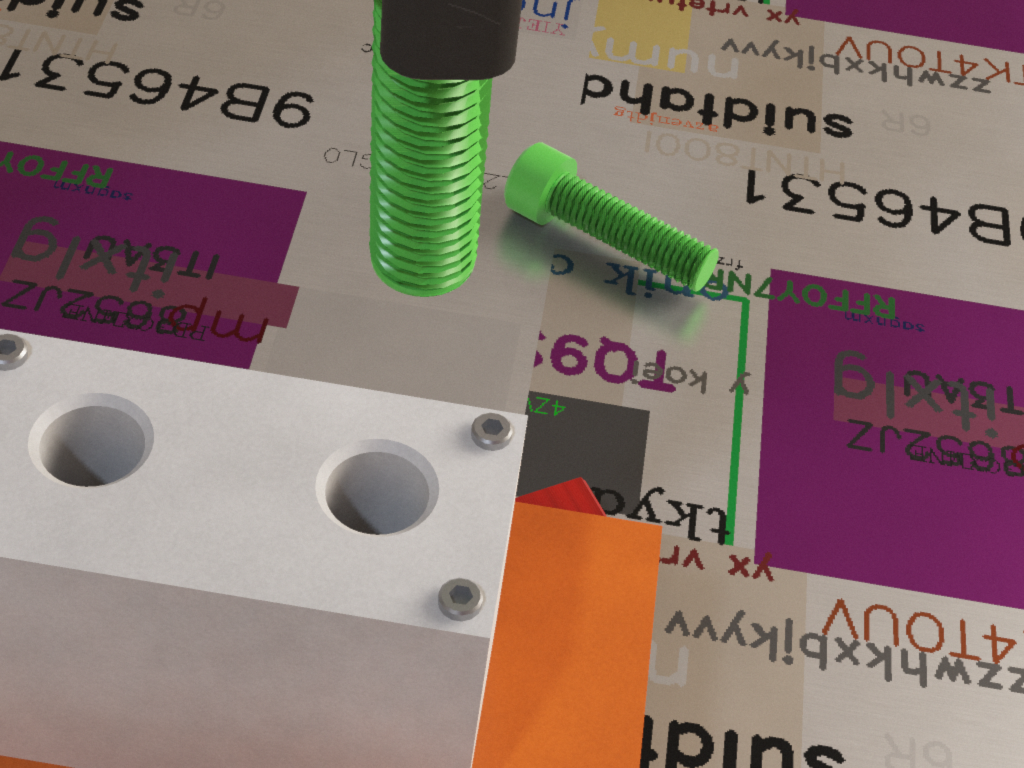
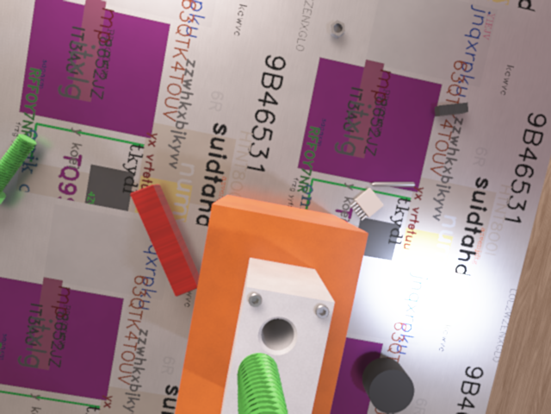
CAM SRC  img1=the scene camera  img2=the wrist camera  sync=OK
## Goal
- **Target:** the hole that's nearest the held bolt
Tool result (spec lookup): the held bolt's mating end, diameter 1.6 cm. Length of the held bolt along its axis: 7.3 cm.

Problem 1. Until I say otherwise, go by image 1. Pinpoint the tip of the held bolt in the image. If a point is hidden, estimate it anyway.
(422, 258)

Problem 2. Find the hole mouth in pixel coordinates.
(377, 486)

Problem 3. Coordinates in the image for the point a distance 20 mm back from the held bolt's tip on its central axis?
(427, 163)

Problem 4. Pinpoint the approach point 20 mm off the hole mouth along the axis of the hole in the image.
(381, 407)

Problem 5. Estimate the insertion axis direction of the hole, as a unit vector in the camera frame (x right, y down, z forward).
[-0.09, 0.65, 0.75]

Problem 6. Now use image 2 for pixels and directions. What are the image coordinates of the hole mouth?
(277, 335)

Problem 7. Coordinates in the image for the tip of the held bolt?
(257, 371)

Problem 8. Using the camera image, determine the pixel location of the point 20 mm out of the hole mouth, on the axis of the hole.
(280, 355)

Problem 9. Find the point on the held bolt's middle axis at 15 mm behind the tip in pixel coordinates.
(260, 395)

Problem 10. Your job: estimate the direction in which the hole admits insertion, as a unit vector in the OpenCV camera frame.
[-0.05, -0.08, 1.00]

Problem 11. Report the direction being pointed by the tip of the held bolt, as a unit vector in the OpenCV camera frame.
[-0.12, -0.10, 0.99]

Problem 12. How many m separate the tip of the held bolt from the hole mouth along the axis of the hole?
0.0422 m

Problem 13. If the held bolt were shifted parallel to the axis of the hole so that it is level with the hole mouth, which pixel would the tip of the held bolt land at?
(257, 326)

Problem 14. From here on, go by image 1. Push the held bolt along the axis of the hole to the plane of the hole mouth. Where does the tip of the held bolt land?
(409, 439)

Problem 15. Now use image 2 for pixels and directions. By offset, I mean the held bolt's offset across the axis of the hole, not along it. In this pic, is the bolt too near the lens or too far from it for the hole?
Too near

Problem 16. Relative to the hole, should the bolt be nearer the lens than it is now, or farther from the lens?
Farther

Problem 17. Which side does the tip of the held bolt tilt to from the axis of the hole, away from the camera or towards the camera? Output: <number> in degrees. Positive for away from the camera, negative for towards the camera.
-1.4

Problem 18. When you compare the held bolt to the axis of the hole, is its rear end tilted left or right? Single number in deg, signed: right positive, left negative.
4.2
